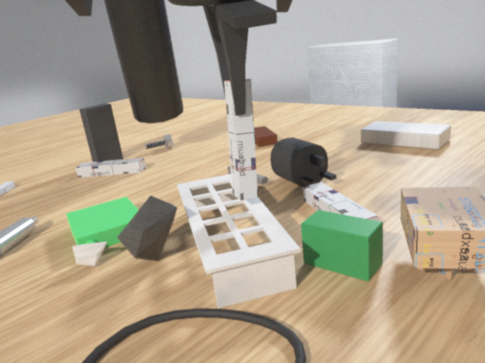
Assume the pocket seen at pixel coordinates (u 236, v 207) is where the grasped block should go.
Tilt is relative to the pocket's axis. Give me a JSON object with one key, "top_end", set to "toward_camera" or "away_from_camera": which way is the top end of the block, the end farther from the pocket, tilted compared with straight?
{"top_end": "away_from_camera"}
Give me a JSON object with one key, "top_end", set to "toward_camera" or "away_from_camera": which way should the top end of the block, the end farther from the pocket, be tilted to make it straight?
{"top_end": "toward_camera"}
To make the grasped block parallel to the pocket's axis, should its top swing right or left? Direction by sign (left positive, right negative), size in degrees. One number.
3
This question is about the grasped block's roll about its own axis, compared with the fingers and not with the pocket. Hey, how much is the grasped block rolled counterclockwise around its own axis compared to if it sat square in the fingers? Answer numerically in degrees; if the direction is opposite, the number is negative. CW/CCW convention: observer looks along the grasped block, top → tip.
3
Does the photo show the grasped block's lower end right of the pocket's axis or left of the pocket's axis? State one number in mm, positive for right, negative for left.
7
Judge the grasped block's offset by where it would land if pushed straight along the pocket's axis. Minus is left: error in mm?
7 mm
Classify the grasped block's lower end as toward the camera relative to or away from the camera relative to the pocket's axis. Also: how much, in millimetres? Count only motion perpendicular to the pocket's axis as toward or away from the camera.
2 mm away
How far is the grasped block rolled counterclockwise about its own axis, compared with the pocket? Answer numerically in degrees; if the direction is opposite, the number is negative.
5
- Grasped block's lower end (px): [244, 196]
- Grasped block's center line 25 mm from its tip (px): [242, 161]
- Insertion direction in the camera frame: [0.11, 0.93, 0.35]
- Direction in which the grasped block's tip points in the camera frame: [0.06, 0.96, 0.26]
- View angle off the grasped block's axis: 74°
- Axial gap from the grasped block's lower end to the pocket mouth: 7 mm
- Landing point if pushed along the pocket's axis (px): [246, 205]
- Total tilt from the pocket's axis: 7°
